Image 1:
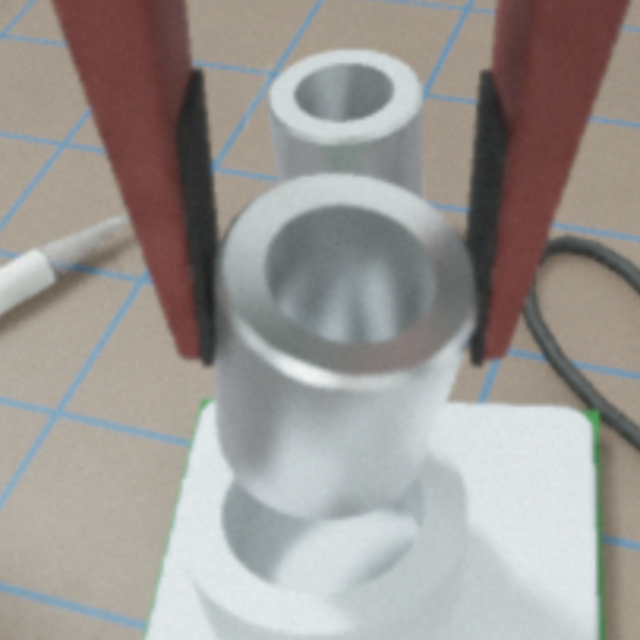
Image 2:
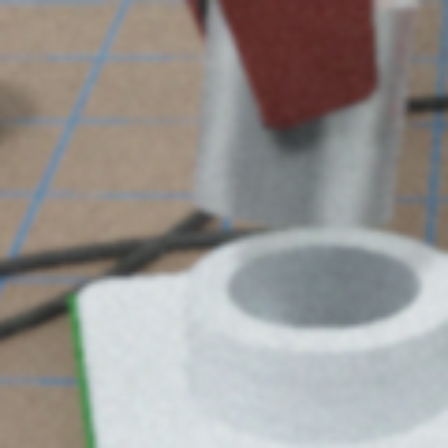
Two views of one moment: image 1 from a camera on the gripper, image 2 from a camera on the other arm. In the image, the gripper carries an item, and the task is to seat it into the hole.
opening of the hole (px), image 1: [322, 507]
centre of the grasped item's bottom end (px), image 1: [322, 425]
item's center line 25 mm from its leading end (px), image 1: [347, 288]
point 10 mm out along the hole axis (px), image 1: [314, 457]
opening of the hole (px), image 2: [323, 286]
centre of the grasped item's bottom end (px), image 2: [291, 208]
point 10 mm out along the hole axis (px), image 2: [323, 215]
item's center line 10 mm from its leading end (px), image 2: [299, 129]
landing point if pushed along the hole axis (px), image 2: [292, 286]
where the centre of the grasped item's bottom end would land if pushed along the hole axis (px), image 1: [329, 482]
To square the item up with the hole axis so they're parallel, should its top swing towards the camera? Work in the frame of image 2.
yes
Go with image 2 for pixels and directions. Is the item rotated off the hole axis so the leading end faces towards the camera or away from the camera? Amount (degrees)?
towards, 13°
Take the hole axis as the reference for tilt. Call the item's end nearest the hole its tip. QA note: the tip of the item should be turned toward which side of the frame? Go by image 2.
Right
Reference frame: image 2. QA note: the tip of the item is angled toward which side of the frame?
Left
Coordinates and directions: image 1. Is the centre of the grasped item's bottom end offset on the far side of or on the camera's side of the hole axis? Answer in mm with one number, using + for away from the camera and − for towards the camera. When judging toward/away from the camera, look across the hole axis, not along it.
3.9
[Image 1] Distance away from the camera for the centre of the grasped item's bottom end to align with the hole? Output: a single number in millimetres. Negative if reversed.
-3.9
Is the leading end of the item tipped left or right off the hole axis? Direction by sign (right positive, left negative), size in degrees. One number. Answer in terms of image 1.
-10
